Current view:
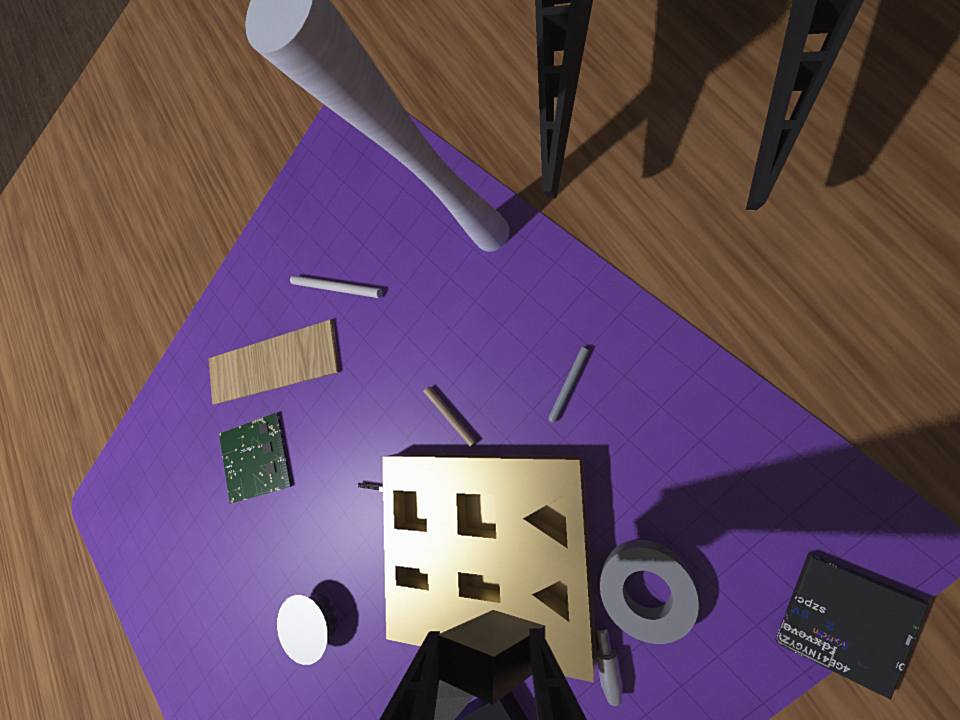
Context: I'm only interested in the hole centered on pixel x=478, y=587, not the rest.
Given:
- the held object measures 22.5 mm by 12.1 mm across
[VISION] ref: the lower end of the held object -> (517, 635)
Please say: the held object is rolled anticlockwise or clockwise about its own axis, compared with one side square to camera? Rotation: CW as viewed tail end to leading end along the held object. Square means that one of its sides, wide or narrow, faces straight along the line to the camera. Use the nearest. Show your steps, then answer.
Across its leading end, its midline runs from (517, 654) to (518, 617)
Square to the camera, that would run from (525, 654) to (510, 618)
So it's rolled about 35° clockwise
Answer: Clockwise
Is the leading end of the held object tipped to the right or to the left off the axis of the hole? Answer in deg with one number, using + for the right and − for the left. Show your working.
Leading end at (517, 635)
30 mm back along its center line: (466, 665)
If it were straight, that would be at (489, 692)
The difference has a component of 25.4 px to the left
At about 3.18 px/mm, that's 25.4 / 3.18 = 8.0 mm
Its tail end leans asin(8.0 / 30) = 15° that way, so its leading end points to the right
Answer: 15
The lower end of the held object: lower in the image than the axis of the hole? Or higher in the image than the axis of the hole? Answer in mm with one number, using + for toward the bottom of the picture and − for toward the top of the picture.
-9.9
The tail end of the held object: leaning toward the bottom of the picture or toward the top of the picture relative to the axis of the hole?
Up
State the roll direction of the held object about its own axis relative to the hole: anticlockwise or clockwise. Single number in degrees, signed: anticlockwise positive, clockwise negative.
0
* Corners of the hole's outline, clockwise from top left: (457, 571), (499, 577), (500, 603), (458, 596)
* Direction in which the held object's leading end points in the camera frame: [0.60, 0.22, 0.77]
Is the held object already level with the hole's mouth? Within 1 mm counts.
No
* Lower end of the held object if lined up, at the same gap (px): (432, 642)
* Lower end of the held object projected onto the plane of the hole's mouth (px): (546, 578)
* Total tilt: 18°
